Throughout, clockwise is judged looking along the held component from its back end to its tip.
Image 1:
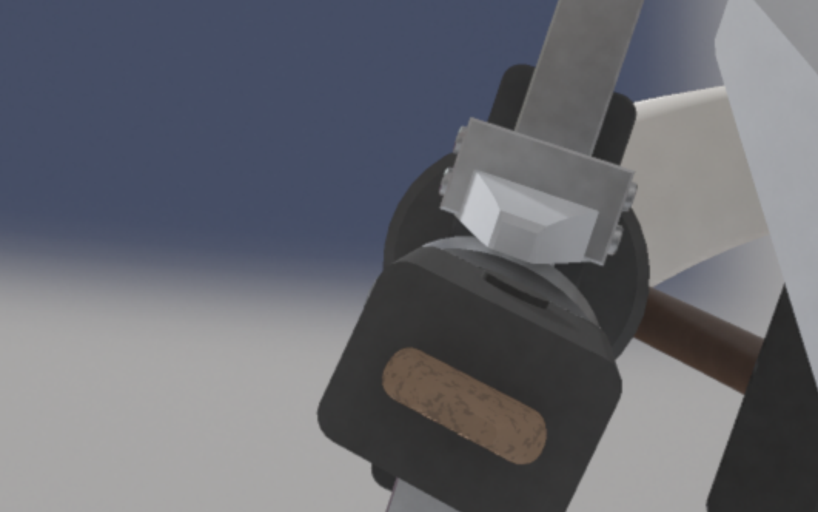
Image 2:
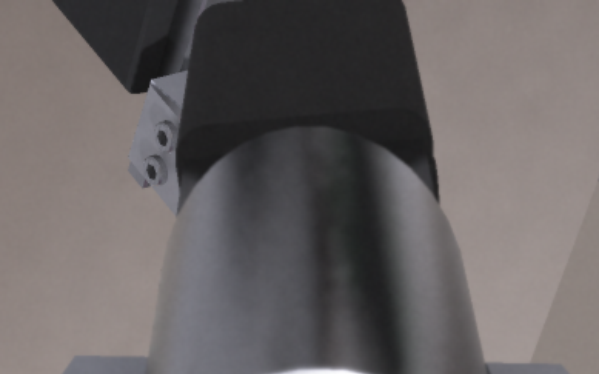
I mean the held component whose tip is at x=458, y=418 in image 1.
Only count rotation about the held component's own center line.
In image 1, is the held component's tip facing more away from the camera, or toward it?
toward

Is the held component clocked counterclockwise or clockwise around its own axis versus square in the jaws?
counterclockwise
